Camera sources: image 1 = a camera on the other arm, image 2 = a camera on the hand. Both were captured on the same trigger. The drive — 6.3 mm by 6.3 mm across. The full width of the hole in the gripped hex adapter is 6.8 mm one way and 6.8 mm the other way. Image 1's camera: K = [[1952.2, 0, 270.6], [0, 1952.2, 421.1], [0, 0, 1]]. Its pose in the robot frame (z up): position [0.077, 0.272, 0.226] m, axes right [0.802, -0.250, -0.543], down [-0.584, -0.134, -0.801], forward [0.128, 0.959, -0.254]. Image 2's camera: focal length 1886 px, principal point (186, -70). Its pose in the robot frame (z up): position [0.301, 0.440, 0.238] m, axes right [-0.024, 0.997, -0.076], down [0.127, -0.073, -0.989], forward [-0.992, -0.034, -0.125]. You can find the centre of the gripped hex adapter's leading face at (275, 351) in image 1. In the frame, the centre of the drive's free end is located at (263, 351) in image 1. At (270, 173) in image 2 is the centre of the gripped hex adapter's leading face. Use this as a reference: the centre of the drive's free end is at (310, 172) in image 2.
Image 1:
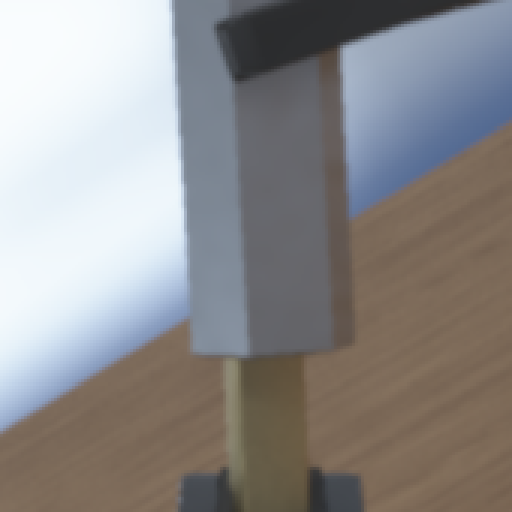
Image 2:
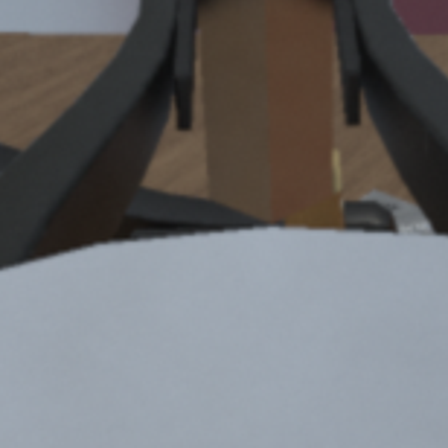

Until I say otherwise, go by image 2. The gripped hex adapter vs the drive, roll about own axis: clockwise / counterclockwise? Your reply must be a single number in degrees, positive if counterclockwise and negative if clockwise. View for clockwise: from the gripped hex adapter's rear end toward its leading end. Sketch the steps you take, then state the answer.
Across its leading end, its midline runs from (208, 174) to (331, 171)
Matched to the drive, that would run from (208, 174) to (331, 171)
So it's rolled about 0°
Answer: 0

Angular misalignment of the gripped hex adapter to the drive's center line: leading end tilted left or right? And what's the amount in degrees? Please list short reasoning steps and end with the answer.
Leading end at (270, 173)
20 mm back along its center line: (265, 33)
If it were straight, that would be at (253, 33)
The difference has a component of 12.3 px right
At about 9.97 px/mm, that's 12.3 / 9.97 = 1.2 mm
Its rear end leans asin(1.2 / 20) = 3° that way, so its leading end points left
Answer: 3 deg left

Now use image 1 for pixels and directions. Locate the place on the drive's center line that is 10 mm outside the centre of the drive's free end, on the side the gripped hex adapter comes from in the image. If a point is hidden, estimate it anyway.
(258, 242)

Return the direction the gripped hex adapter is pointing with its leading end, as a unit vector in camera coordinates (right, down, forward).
[0.06, 0.99, 0.12]

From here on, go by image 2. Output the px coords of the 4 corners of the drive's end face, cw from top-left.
(279, 153), (338, 149), (341, 192), (281, 196)

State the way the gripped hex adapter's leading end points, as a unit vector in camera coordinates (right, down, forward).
[0.05, 0.78, 0.62]

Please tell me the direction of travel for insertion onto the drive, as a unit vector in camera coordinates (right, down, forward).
[0.11, 0.78, 0.62]

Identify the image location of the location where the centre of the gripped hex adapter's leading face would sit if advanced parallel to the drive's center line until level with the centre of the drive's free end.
(270, 176)

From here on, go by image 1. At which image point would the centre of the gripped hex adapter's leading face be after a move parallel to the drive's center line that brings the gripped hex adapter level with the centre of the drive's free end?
(275, 357)
